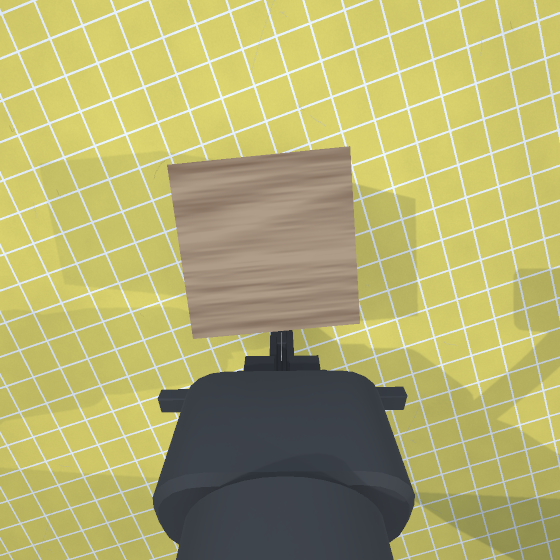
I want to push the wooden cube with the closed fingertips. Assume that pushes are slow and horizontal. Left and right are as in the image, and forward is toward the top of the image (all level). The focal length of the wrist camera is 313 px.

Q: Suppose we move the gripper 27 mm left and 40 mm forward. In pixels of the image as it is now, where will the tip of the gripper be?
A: (232, 265)

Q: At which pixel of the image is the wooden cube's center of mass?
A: (270, 243)

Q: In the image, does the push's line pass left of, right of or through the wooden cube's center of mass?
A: Left of it

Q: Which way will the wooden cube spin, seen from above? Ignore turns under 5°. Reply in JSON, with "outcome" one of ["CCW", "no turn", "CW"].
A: {"outcome": "CW"}
